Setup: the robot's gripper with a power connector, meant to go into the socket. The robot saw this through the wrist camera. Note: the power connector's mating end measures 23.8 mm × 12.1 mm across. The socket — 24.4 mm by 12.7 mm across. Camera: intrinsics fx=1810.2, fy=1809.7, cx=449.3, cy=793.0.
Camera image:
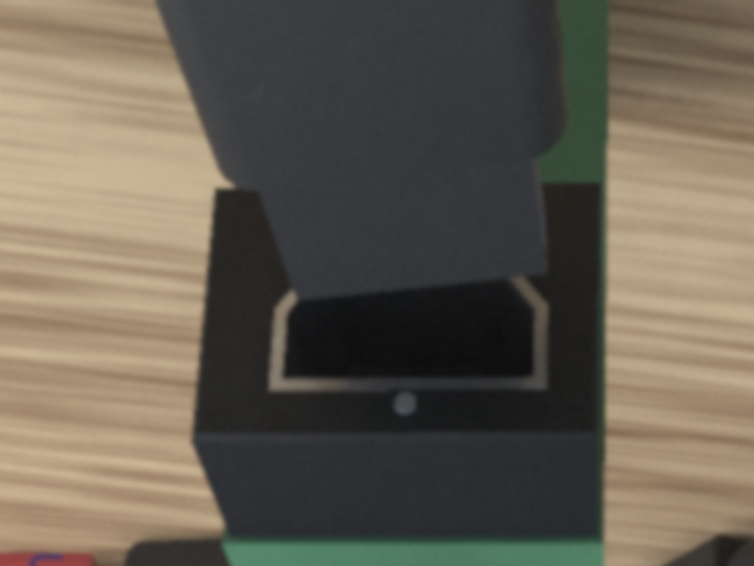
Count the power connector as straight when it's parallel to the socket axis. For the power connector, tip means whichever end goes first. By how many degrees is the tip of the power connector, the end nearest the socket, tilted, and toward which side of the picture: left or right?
3° to the right
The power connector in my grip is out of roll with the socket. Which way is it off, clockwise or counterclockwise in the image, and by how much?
Counterclockwise, by 4°.
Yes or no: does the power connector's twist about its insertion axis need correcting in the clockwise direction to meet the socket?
Yes
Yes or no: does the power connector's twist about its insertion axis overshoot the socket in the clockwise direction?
No
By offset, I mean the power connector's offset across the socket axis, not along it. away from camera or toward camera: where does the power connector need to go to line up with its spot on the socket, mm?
toward camera, 5 mm
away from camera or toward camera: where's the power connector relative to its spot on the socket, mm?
away from camera, 5 mm
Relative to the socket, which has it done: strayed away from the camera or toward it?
away
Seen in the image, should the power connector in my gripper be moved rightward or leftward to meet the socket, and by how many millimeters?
Leftward, 2 mm
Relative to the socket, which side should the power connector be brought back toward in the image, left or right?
Left
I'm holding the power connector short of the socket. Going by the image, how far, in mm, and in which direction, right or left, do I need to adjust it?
2 mm, left
